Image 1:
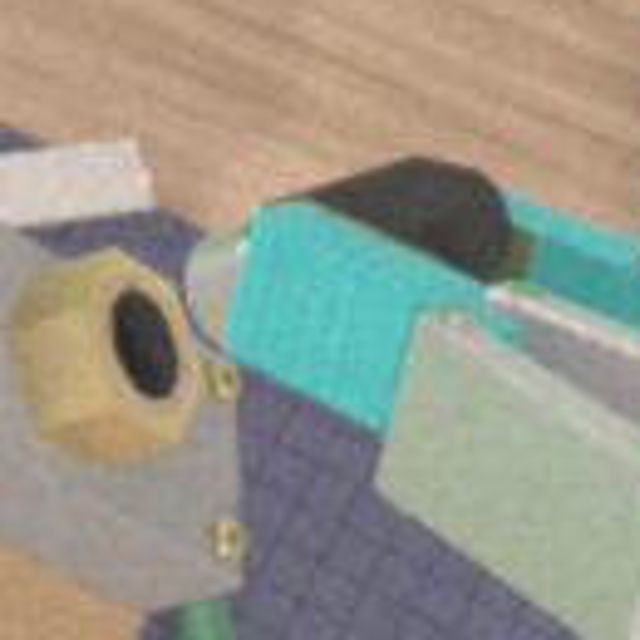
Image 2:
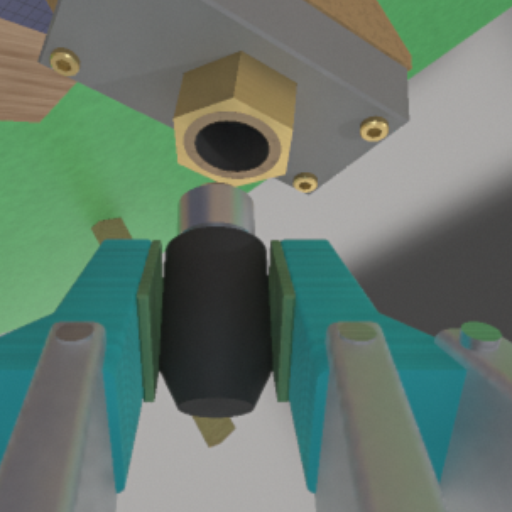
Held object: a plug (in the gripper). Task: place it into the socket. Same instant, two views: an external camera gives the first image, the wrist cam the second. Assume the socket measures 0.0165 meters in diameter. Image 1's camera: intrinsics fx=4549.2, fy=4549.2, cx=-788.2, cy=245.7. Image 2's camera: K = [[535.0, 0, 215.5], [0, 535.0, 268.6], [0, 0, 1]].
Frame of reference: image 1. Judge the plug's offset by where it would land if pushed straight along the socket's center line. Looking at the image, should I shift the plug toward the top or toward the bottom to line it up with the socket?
Shift it toward the bottom of the image.
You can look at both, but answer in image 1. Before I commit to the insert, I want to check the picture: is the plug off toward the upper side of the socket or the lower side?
It's off toward the upper side in the picture.
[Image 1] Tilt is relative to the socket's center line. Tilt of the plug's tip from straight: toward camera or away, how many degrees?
Away, 8°
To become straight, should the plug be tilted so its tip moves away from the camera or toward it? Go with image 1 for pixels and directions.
It should be tilted so its tip moves toward the camera.
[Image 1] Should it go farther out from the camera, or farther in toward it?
Farther in toward the camera, 2.0 mm.
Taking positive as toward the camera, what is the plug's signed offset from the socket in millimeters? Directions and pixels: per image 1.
-2.0 mm
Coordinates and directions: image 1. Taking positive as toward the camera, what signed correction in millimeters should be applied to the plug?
+2.0 mm
